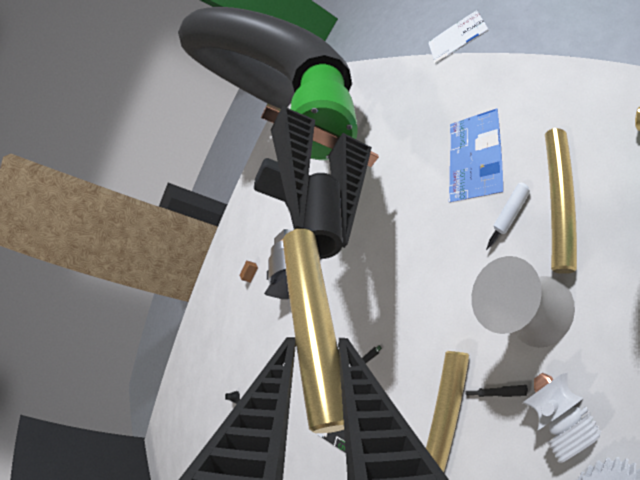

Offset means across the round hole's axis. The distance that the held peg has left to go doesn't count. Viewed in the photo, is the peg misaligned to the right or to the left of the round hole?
Left
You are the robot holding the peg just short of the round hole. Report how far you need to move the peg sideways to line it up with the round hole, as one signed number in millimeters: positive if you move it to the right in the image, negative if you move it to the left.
+12.9 mm
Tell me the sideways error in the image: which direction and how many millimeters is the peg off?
Left, 12.9 mm
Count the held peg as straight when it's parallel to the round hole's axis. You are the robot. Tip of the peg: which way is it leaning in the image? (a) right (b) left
b
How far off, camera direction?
11.4 mm too close to the camera.
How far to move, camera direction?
11.4 mm away from the camera.
